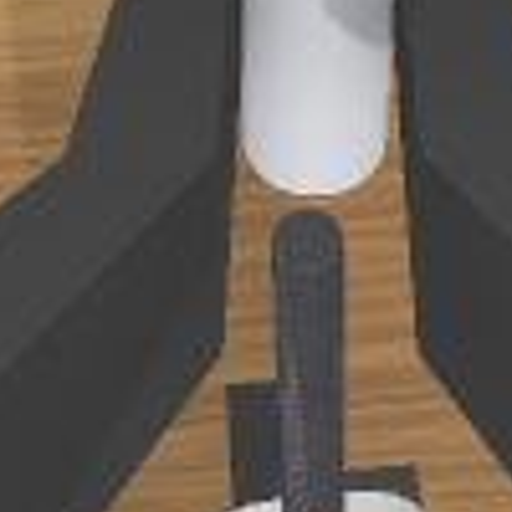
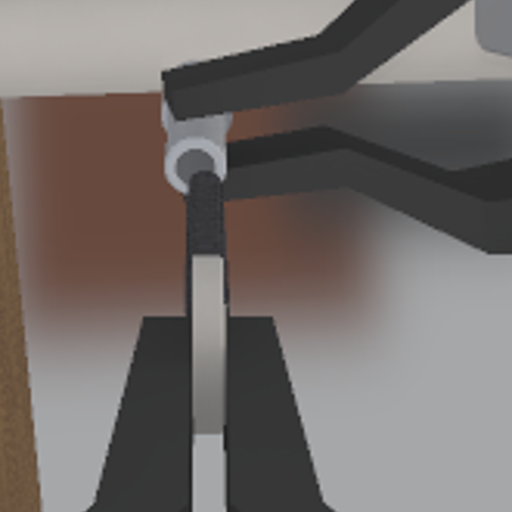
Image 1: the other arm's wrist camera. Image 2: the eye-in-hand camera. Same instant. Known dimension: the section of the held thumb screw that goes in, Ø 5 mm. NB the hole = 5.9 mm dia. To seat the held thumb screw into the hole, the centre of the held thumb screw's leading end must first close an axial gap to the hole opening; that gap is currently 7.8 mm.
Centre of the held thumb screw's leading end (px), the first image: [307, 237]
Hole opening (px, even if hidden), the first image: [314, 139]
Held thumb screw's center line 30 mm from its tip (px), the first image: [313, 498]
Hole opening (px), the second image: [195, 167]
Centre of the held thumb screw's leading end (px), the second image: [204, 185]
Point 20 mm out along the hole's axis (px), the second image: [194, 226]
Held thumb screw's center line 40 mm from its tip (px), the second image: [208, 351]
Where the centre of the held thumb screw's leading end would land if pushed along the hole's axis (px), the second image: [204, 164]
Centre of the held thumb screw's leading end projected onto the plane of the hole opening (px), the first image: [309, 157]
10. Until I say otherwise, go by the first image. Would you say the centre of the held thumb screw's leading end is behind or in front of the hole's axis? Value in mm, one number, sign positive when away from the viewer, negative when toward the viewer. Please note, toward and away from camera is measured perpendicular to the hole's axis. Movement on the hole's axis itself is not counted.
-1.4
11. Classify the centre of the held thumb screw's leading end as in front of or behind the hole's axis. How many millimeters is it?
In front, 1.4 mm
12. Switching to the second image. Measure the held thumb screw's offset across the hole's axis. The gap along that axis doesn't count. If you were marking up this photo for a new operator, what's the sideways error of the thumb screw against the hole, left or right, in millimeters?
Right, 1.4 mm
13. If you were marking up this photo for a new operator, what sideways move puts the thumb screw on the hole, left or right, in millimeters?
Left, 1.4 mm
